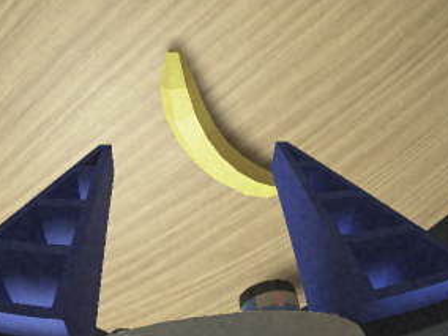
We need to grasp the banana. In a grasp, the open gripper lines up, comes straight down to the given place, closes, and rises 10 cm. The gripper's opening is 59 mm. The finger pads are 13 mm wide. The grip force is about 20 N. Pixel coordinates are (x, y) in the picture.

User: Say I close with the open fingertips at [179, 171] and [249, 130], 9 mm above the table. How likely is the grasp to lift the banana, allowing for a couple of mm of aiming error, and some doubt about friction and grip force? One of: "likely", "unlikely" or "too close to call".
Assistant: likely
